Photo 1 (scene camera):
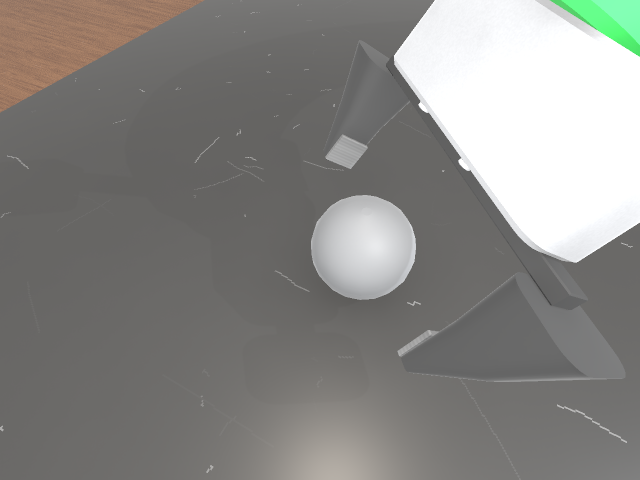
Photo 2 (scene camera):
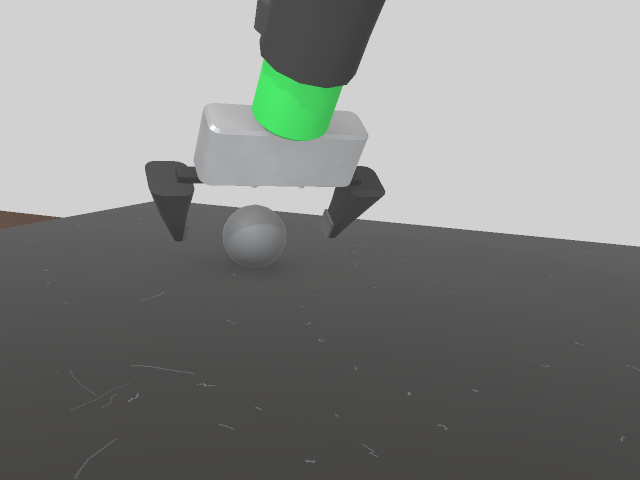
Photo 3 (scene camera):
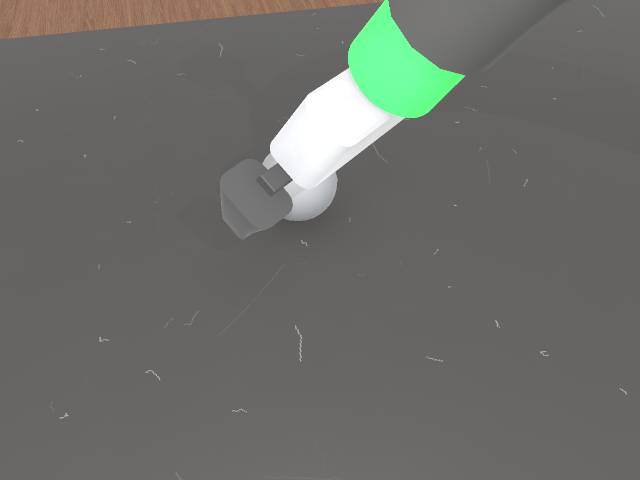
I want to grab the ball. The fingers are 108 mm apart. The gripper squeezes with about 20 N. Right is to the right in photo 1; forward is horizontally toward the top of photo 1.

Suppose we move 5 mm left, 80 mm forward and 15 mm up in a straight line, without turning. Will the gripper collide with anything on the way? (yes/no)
yes
